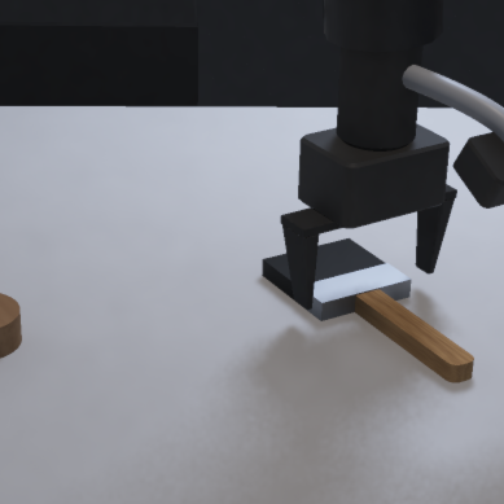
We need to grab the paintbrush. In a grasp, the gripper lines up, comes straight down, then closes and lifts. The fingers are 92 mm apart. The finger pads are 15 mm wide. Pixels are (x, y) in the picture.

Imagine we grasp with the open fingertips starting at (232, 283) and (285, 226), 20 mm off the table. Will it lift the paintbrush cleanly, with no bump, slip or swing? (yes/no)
no
